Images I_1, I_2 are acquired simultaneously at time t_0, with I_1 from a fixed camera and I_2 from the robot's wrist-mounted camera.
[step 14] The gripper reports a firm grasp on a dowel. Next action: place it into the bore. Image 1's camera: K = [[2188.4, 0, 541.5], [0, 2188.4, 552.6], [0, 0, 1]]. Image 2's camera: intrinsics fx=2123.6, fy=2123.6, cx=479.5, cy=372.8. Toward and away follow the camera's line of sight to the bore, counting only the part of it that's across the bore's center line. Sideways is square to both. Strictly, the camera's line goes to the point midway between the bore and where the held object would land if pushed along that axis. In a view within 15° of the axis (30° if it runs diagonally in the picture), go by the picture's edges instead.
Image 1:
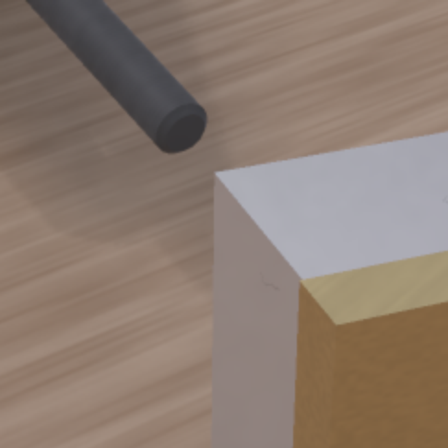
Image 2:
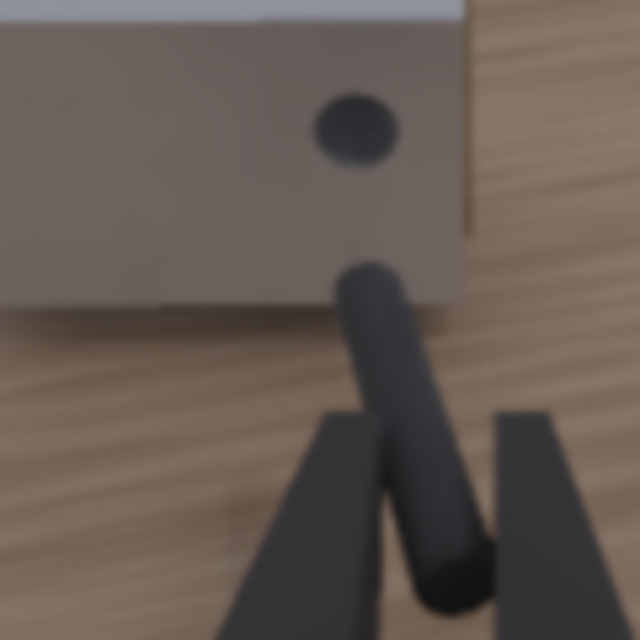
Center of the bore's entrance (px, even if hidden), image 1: [314, 266]
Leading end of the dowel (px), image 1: [185, 133]
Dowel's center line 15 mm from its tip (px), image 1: [107, 48]
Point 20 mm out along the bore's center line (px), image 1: [228, 162]
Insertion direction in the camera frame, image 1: [0.49, 0.59, -0.64]
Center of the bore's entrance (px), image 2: [356, 131]
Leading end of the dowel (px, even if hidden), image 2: [367, 290]
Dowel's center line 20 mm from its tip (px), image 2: [402, 403]
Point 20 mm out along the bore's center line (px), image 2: [347, 253]
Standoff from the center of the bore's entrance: 26 mm
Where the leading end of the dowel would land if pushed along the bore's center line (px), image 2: [376, 128]
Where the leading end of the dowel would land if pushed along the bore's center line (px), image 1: [295, 266]
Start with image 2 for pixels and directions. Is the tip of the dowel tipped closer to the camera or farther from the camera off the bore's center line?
Farther
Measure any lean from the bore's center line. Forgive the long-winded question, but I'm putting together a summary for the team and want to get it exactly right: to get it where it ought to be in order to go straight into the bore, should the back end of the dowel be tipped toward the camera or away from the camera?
Away
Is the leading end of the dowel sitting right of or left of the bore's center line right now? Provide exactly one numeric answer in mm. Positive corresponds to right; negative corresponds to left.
2
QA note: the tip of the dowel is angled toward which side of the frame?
Left
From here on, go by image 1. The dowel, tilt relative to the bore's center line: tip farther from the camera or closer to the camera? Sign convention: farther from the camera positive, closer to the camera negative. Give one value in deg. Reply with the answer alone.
14
